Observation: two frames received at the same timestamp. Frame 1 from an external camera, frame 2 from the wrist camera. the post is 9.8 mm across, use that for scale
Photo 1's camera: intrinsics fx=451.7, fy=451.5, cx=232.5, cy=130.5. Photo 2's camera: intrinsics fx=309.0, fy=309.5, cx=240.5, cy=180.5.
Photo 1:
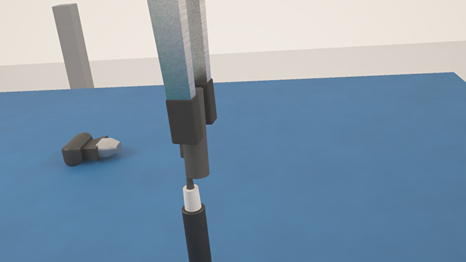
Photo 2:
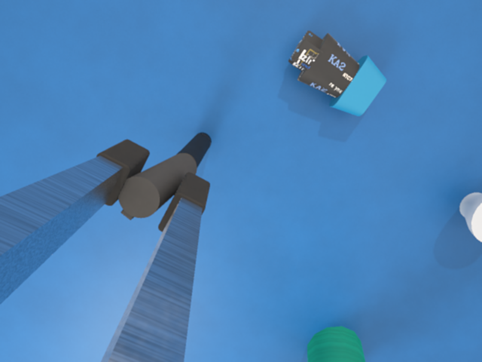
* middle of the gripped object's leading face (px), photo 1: x=197, y=174
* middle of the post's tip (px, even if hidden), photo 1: x=188, y=174
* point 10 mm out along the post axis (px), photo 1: x=186, y=158
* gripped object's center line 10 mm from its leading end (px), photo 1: x=196, y=158
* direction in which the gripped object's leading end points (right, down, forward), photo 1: [0.06, 0.96, 0.28]
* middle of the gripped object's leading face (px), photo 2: x=182, y=167
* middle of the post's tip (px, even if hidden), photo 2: x=175, y=176
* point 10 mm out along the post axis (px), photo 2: x=170, y=182
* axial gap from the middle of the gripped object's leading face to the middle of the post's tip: 0.9 mm
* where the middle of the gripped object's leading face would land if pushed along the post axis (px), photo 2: x=183, y=167
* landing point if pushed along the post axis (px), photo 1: x=197, y=175
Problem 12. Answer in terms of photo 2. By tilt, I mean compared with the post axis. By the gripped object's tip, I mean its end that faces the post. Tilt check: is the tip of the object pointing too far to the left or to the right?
right
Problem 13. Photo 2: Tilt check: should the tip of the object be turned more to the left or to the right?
left
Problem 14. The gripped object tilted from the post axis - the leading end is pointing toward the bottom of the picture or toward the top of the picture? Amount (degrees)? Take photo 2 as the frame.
2.9° down
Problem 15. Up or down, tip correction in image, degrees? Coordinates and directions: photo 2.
Up 2.9°
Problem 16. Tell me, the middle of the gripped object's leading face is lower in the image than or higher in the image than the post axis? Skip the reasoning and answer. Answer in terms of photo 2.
higher
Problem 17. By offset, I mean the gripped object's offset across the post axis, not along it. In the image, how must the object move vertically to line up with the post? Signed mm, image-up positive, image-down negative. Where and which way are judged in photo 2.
-4.7 mm
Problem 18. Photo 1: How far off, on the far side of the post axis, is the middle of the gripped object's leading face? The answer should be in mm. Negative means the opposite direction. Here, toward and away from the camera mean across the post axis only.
-3.6
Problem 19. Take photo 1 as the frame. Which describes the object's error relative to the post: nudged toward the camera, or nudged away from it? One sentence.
It's nudged toward the camera.
